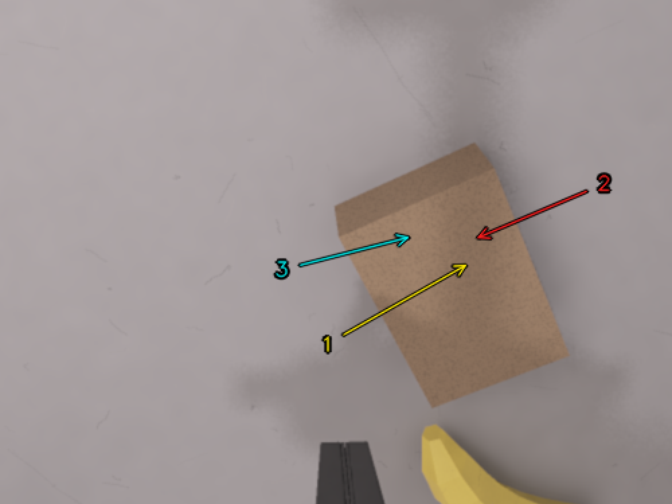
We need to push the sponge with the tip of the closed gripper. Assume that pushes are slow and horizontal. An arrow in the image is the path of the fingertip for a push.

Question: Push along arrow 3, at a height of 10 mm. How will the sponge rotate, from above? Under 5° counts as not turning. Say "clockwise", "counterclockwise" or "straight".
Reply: clockwise
